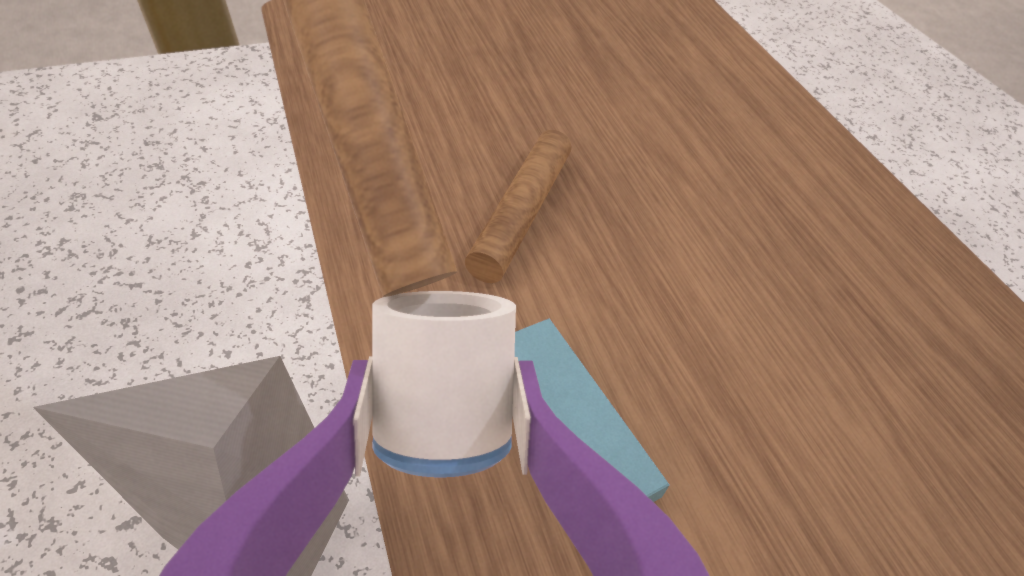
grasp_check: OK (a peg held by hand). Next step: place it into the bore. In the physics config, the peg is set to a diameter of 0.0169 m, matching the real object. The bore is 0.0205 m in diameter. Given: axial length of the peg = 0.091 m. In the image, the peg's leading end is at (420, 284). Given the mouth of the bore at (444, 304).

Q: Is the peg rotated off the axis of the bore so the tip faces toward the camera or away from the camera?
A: Toward

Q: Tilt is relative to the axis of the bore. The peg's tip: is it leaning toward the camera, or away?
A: toward

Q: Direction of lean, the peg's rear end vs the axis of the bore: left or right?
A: Left

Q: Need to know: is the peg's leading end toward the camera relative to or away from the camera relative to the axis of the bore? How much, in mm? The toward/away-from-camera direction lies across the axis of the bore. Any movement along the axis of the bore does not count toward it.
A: Away, 3.8 mm

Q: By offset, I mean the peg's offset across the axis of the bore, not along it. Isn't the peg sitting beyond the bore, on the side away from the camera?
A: Yes

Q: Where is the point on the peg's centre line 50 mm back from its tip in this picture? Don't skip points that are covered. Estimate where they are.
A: (347, 70)

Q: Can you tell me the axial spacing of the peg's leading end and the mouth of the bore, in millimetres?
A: 3.6 mm

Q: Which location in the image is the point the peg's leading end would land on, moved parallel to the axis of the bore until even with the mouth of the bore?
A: (420, 300)

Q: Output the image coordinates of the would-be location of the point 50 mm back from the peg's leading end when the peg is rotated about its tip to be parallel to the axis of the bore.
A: (422, 44)
